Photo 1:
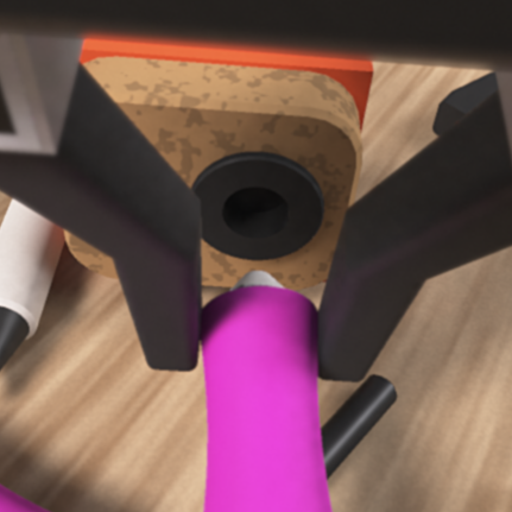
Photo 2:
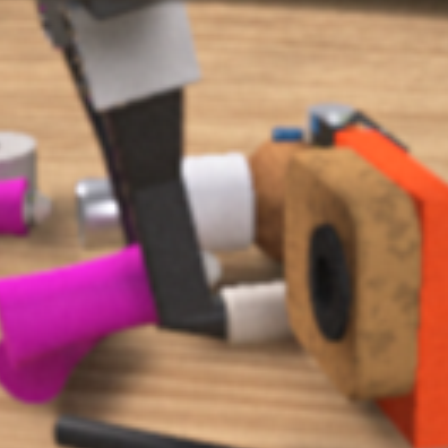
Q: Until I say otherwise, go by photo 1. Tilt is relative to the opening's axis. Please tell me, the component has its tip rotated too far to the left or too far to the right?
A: Too far to the left.
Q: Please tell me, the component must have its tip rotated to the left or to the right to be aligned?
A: To the right.
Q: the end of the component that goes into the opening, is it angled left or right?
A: left
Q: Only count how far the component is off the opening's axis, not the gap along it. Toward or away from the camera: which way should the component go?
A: Away from the camera
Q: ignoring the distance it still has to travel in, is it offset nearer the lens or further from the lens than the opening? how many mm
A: nearer the lens, 6 mm
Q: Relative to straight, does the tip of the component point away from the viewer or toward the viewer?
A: toward
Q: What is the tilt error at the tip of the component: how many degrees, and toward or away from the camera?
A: 8° toward the camera
